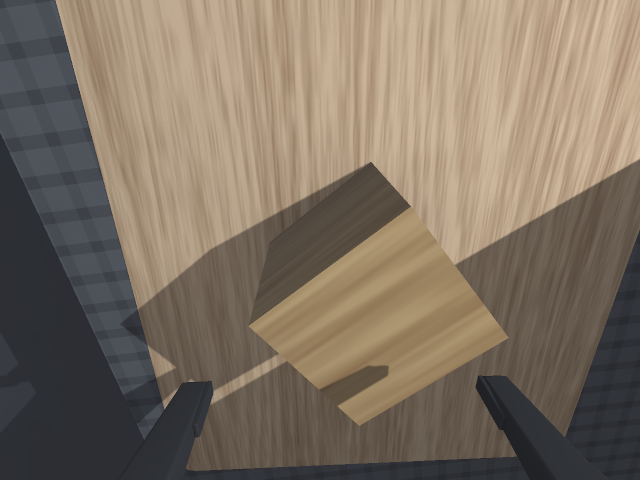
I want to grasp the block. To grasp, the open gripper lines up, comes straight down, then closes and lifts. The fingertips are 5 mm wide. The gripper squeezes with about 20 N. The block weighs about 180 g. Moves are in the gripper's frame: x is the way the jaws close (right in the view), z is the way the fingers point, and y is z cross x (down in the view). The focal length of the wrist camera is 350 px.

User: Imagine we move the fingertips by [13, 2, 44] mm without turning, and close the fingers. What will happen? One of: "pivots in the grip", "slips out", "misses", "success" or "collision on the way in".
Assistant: collision on the way in

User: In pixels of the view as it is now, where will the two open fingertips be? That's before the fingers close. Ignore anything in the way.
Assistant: [274, 304] and [459, 301]

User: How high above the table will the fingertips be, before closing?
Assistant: 51 mm
